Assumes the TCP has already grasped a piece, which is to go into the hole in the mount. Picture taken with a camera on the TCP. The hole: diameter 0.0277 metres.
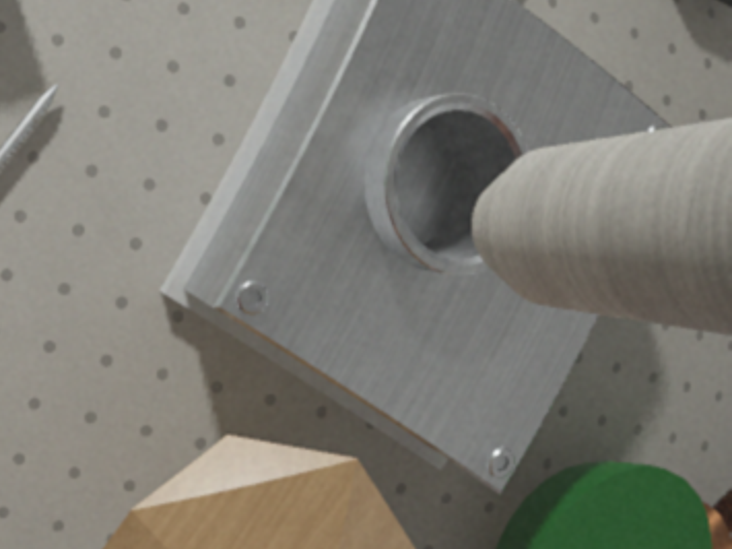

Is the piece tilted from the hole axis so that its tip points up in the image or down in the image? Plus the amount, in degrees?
2 degrees down
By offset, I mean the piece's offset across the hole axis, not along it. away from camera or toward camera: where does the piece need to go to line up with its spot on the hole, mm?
away from camera, 5 mm
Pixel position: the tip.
[510, 227]
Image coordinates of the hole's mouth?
[462, 184]
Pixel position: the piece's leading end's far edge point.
[547, 228]
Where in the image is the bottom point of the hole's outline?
[459, 259]
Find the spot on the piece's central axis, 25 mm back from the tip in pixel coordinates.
[592, 227]
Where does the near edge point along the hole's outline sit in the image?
[399, 181]
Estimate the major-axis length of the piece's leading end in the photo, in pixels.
96
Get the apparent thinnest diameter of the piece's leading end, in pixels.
75
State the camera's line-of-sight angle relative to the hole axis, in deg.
26
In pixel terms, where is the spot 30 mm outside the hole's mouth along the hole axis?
[538, 184]
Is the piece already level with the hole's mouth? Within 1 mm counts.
No
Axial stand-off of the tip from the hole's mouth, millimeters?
30 mm
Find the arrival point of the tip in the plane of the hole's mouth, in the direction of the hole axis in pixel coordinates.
[437, 220]
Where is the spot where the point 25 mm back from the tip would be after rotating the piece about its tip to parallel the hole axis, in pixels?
[591, 234]
